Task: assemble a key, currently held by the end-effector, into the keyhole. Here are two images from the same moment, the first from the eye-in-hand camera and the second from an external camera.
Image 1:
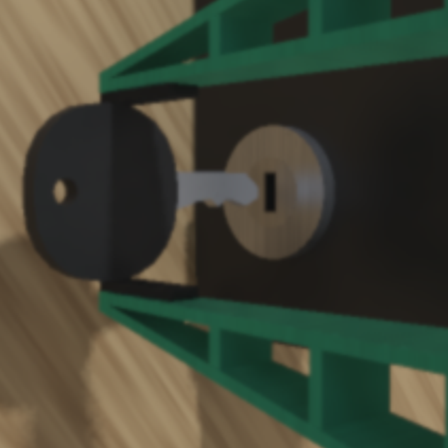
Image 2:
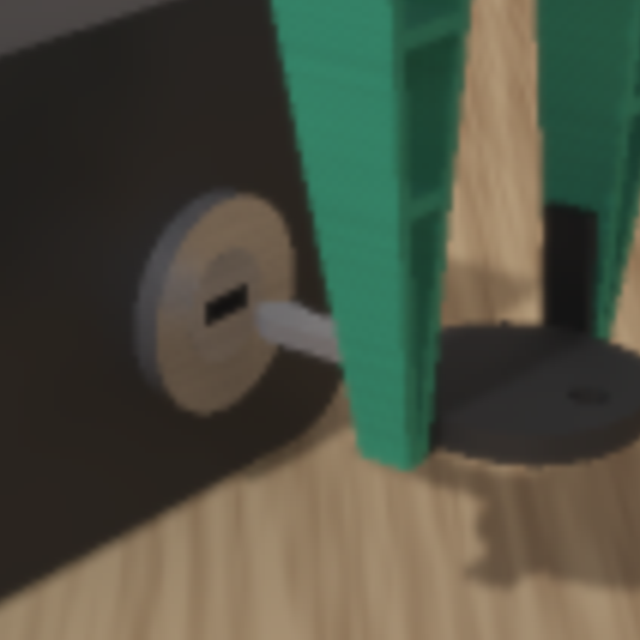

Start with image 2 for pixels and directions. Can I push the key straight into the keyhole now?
Yes. It's lined up and straight, so slide it straight in.
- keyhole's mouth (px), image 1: [269, 192]
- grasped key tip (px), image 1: [252, 192]
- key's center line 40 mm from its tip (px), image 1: [62, 191]
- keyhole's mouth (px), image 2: [227, 304]
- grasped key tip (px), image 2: [261, 313]
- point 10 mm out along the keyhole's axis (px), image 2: [301, 326]
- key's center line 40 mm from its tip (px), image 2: [584, 410]
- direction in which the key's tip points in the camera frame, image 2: [-0.78, -0.18, 0.60]
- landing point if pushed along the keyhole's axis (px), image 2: [227, 303]
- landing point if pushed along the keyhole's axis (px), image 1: [270, 192]
